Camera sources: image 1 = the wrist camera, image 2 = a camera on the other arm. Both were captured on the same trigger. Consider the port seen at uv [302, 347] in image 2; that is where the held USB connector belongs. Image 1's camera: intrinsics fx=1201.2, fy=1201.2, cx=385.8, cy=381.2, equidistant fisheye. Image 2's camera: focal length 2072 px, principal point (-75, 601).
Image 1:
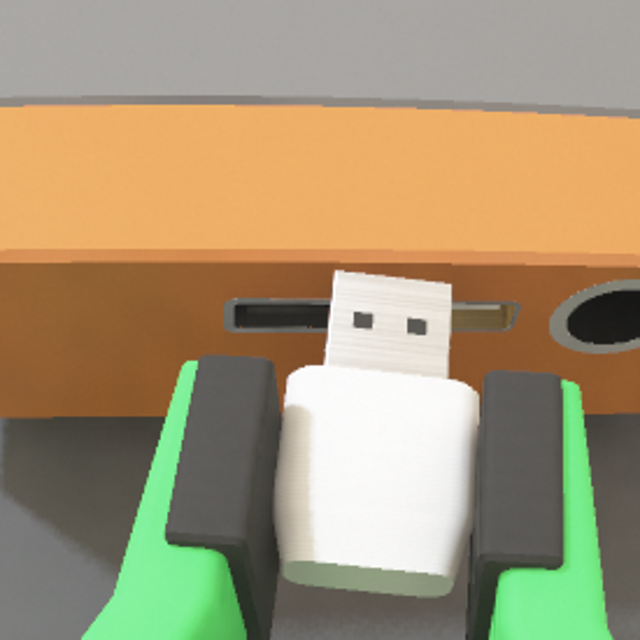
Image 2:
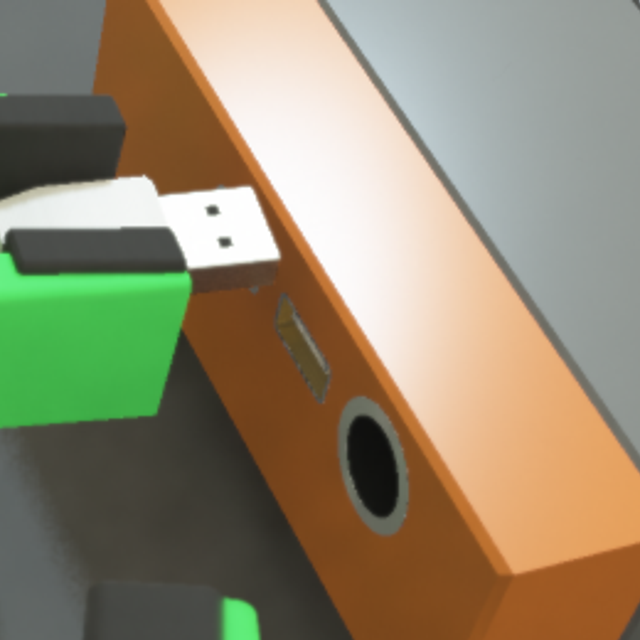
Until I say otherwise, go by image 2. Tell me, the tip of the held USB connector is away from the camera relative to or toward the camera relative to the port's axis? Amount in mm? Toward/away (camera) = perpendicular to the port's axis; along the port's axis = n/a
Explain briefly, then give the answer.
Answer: Image 2: tip at (263, 235), port at (302, 347)
Image 1: tip at (391, 287), port at (457, 316)
Let g be the gap along the axis, d the offset away from image 2's camera, and s the offset downward in image 2
s ≈ -13.7 mm
In image 2 it looks 1.8 mm out along the axis: 0.91 g + 0.42 d + 0.01 s = 1.8
In image 1 it looks -6.2 mm across the axis (right is positive): -0.8 d + 0.6 s = -6.2
Solving: g = 3.3 mm, d = -2.5 mm
Final answer: 2.5 mm toward
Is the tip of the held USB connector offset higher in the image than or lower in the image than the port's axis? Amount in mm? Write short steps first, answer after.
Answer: Tip at (263, 235), port at (302, 347)
Gap along the axis ≈ 3.3 mm
Pushed straight in, it lands at (289, 230)
Its miss has a component of 117.8 px up in the image
Scale that way ≈ 8.6 px/mm
Offset = 117.8 / 8.6 = 13.7 mm
Final answer: 13.7 mm higher
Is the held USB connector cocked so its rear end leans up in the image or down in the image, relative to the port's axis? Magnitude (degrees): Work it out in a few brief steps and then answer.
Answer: Tip at (263, 235)
10 mm back along its center line: (180, 244)
If it were straight, that would be at (184, 252)
The difference has a component of 8.5 px up in the image
At about 8.8 px/mm, that's 8.5 / 8.8 = 1.0 mm
Its rear end leans asin(1.0 / 10) = 6° that way, so its tip points down in the image
Final answer: 6° up
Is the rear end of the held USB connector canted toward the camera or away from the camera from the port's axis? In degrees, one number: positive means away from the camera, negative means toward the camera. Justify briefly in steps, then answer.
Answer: Tip at (263, 235)
10 mm back along its center line: (180, 244)
If it were straight, that would be at (184, 252)
The difference has a component of 3.3 px away from the camera
At about 3.37 px/mm, that's 3.3 / 3.37 = 1.0 mm
Its rear end leans asin(1.0 / 10) = 6° that way, so its tip points toward the camera
Final answer: 6
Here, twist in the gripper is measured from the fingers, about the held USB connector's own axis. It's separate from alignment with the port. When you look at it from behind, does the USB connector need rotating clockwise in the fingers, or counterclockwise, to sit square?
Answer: counterclockwise
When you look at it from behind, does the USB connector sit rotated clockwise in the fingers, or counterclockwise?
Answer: clockwise
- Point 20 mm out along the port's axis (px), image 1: (475, 480)
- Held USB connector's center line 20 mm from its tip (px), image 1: (377, 466)
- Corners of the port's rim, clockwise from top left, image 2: (284, 294), (330, 371), (320, 401), (275, 325)
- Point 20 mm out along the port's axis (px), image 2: (146, 382)
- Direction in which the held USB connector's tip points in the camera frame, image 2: [0.98, -0.13, 0.15]
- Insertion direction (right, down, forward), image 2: [0.95, -0.23, 0.23]
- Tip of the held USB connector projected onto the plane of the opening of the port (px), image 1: (389, 260)
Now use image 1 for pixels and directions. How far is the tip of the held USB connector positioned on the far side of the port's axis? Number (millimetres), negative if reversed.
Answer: -12.2
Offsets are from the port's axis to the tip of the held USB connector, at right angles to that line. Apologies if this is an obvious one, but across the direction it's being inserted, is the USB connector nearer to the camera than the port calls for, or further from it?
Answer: nearer
